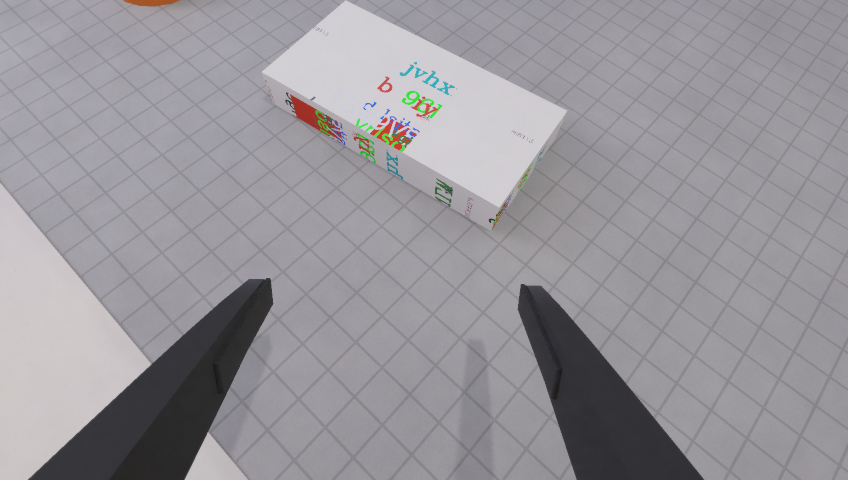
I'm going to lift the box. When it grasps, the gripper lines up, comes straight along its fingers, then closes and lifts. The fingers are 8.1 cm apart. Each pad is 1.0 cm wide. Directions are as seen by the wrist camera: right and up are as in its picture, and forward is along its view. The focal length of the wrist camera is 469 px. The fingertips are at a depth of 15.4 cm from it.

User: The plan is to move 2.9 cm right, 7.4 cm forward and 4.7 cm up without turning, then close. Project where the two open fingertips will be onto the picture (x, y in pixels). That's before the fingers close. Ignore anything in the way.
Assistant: (381, 176) and (547, 181)

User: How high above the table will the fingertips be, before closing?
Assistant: 1.4 cm

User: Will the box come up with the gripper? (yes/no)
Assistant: no

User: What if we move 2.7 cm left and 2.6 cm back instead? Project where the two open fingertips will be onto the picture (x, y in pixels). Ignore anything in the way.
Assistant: (143, 301) and (441, 307)

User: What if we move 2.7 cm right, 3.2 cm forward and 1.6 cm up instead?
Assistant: (366, 242) and (570, 247)
